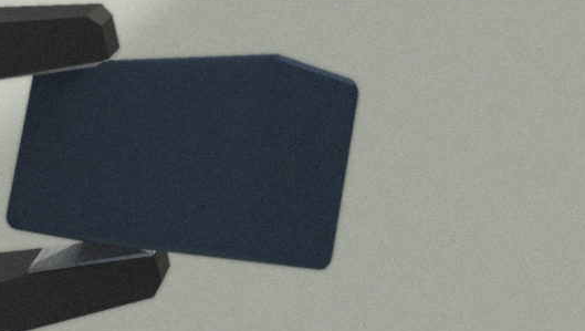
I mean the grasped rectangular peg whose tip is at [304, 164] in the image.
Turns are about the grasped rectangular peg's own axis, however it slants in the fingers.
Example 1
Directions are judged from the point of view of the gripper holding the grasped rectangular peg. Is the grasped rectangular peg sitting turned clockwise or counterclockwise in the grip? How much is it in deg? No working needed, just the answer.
Counterclockwise, 31°
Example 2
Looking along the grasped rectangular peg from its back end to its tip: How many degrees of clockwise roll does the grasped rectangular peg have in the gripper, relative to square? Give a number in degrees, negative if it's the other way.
-31
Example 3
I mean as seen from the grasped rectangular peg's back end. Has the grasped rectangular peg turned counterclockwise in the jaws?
Yes
